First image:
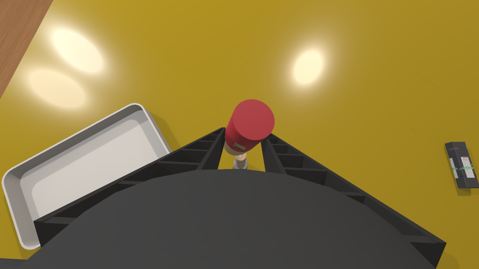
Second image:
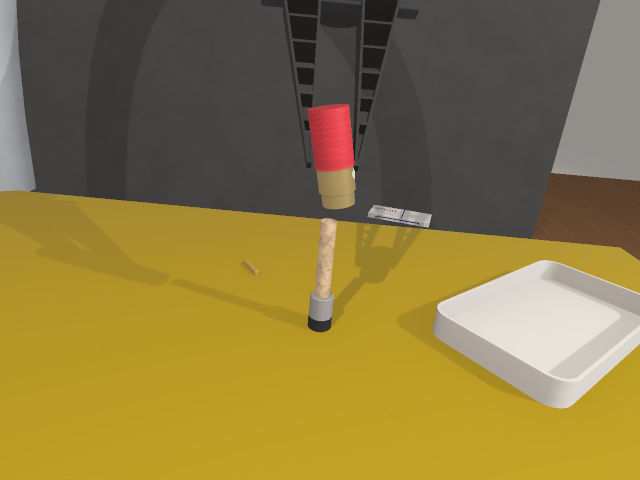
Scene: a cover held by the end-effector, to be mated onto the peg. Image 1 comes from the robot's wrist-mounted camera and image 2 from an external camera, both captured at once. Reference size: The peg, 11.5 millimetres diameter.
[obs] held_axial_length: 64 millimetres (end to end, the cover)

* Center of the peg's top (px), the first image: x=240, y=154
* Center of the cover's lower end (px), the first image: x=235, y=143
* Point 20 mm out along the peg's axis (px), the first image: x=240, y=150
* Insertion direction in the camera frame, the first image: [-0.01, 0.29, 0.96]
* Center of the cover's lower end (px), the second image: x=338, y=204
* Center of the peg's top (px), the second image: x=328, y=221
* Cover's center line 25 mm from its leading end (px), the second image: x=334, y=168
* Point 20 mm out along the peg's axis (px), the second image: x=331, y=194
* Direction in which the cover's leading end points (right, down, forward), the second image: [0.12, 0.92, 0.38]
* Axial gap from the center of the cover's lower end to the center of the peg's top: 15 mm
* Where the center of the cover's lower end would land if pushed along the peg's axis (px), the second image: x=336, y=225
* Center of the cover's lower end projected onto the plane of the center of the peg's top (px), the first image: x=235, y=147
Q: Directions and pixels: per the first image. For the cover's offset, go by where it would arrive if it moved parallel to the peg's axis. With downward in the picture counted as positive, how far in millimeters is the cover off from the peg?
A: -7 mm
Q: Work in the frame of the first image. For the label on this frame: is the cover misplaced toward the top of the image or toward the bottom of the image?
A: Top
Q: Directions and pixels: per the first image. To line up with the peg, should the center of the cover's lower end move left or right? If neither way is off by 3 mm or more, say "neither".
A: Right
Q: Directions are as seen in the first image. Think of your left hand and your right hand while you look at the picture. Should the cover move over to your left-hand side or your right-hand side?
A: It should move over to the right-hand side.
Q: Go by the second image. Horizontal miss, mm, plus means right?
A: 6 mm
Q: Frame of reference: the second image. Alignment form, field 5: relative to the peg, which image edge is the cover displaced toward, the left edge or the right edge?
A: Right edge
